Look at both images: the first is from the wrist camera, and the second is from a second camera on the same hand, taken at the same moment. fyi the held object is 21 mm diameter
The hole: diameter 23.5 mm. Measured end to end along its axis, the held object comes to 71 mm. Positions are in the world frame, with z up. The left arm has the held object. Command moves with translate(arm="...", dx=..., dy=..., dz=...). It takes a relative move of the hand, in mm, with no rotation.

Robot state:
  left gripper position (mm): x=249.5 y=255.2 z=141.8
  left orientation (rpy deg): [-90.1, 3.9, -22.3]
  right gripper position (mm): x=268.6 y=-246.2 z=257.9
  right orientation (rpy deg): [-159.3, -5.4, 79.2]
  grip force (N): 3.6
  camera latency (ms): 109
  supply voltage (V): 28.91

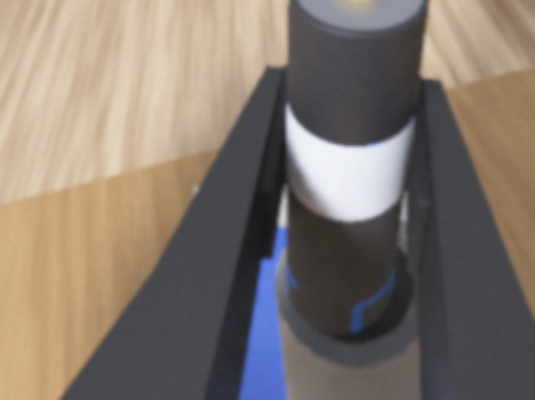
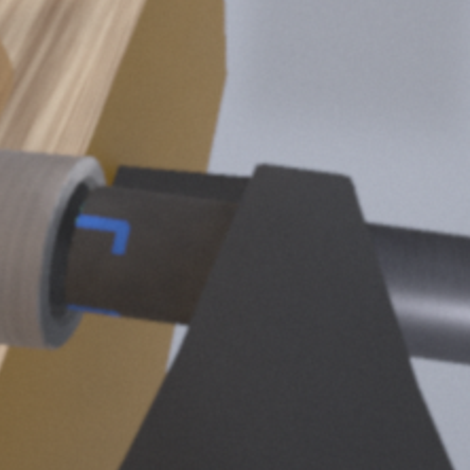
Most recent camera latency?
109 ms
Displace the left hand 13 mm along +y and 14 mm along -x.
translate(arm="left", dx=-14.0, dy=13.0, dz=0.0)
